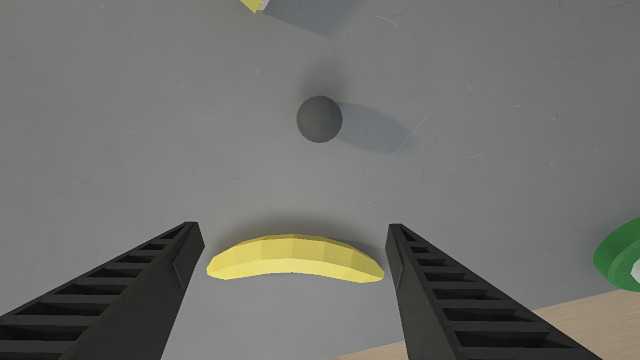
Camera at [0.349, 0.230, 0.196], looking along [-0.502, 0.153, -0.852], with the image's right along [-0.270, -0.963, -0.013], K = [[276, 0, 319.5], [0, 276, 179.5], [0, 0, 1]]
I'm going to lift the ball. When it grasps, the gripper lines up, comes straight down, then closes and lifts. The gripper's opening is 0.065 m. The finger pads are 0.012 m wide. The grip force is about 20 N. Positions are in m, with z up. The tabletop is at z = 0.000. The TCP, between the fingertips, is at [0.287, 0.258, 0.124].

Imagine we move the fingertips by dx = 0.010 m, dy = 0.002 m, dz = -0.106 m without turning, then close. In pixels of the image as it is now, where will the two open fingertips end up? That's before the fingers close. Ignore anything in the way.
[252, 113] and [350, 114]

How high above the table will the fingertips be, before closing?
0.018 m

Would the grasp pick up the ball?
Yes.
